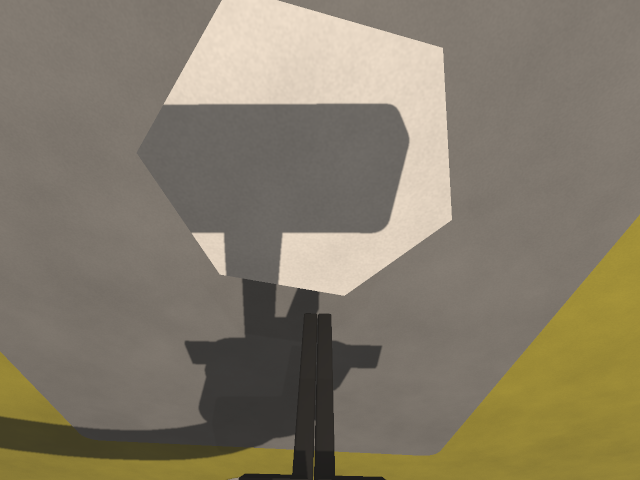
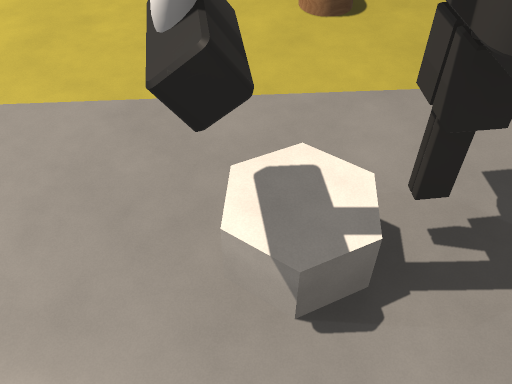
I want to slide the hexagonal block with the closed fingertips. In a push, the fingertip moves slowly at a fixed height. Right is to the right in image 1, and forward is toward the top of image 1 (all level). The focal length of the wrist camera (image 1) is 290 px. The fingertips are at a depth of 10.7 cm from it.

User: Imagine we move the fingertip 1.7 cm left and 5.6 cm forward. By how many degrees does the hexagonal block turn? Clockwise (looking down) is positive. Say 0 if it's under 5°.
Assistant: 21

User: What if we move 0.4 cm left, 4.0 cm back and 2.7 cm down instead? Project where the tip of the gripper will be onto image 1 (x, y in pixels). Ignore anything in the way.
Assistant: (310, 333)

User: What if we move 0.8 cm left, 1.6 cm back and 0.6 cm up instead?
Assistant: (295, 366)

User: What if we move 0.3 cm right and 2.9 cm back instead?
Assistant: (325, 370)

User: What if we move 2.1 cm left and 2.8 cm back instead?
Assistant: (269, 368)

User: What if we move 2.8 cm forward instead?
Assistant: (316, 271)
